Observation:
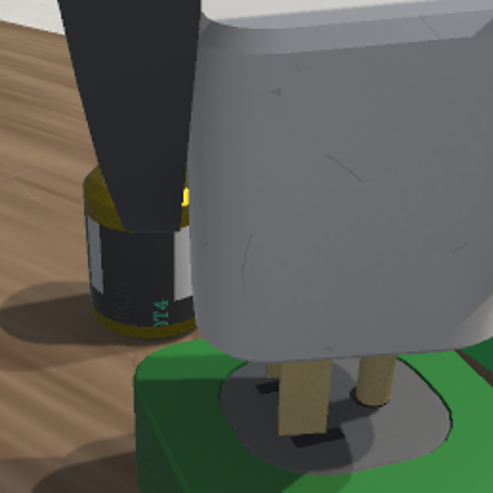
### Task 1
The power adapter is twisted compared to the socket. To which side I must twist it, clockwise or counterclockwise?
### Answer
Counterclockwise
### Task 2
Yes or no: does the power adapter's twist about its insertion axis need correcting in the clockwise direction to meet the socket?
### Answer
No
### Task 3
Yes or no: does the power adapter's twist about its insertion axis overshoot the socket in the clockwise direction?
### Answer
Yes
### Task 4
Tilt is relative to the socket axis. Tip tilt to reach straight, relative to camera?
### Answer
3° toward the camera.
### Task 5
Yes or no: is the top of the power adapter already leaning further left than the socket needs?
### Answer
yes
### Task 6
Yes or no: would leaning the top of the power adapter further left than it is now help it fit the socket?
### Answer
no
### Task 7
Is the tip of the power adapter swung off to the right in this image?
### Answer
Yes.
